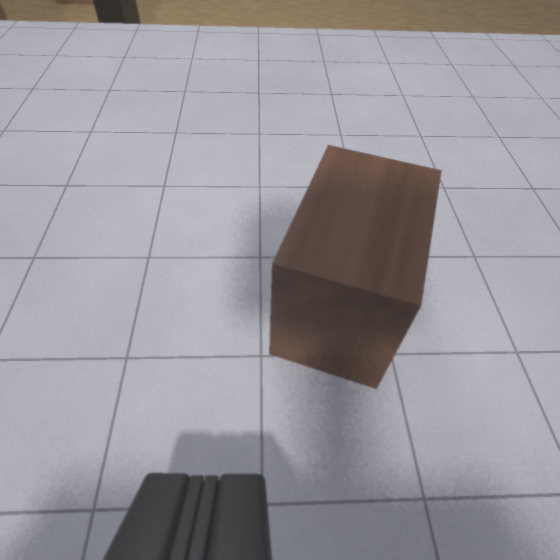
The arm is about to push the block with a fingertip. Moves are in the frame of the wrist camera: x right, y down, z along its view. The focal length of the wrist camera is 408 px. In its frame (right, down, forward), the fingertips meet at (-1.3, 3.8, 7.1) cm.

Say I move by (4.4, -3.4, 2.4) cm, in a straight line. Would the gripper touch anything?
Yes.

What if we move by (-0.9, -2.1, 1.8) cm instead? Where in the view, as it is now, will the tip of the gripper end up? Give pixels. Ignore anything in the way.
(178, 360)

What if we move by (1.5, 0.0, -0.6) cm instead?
(294, 519)

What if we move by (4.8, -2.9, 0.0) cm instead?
(481, 331)
